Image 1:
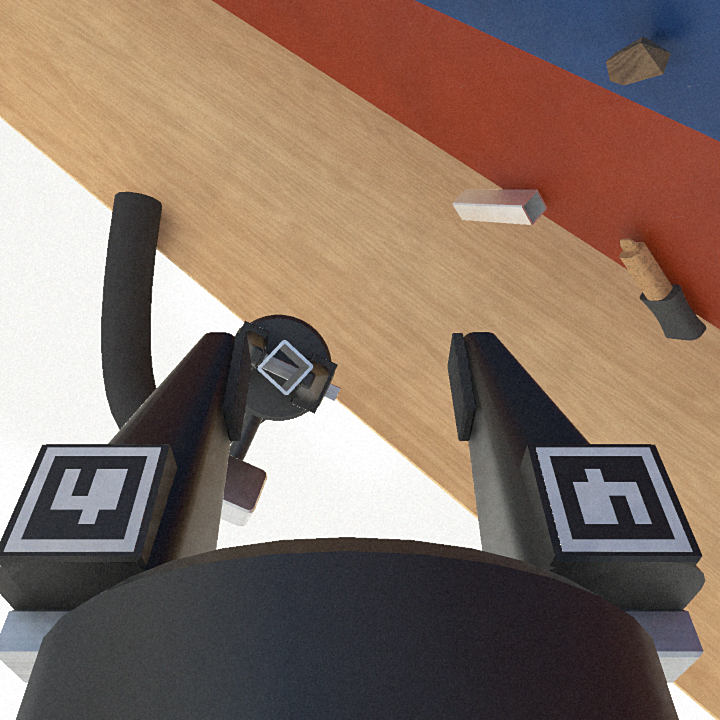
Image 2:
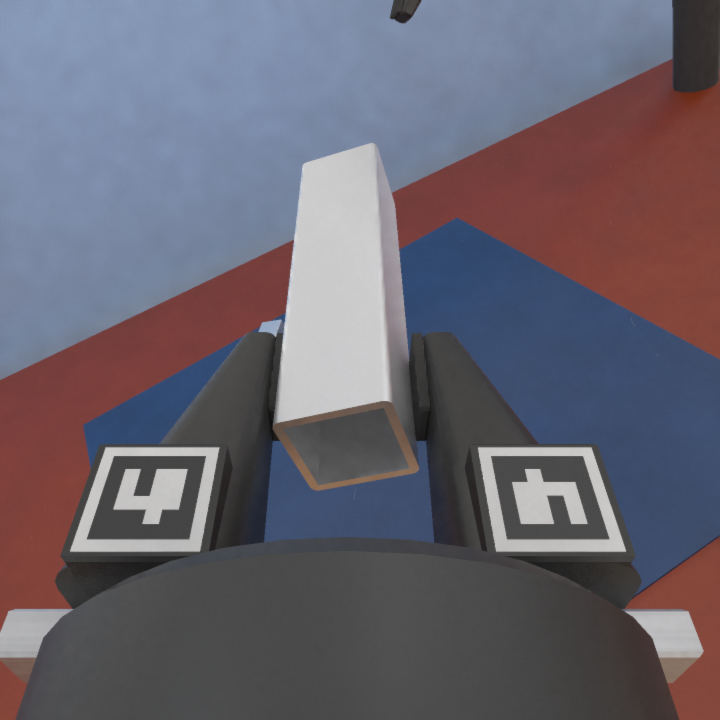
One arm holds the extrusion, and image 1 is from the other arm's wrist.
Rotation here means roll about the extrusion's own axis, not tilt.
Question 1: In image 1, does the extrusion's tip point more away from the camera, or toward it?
toward
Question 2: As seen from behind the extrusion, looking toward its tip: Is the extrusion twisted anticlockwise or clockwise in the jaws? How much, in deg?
17.6° anticlockwise
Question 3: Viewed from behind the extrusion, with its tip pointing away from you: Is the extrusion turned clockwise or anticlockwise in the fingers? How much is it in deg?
17.6° anticlockwise
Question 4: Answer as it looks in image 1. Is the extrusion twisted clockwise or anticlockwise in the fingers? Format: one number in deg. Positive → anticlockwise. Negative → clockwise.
-17.6
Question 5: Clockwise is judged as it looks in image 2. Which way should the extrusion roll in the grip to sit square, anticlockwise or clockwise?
clockwise
